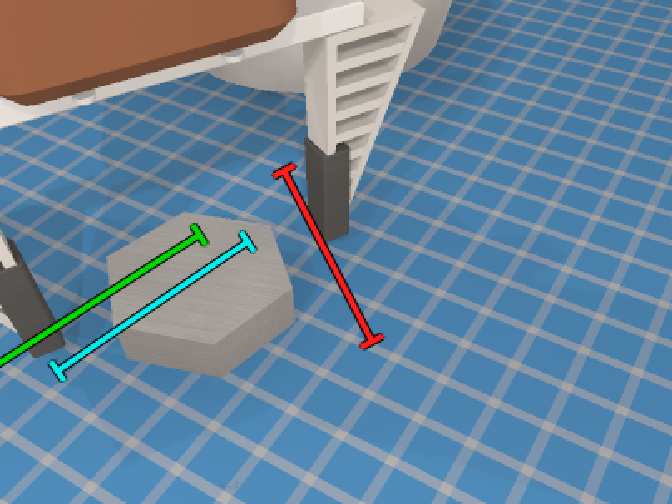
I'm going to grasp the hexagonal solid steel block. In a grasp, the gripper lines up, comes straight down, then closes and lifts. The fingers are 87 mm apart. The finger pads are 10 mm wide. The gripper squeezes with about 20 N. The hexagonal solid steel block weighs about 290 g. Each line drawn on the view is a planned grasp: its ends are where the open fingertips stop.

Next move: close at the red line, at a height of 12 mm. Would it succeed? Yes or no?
No
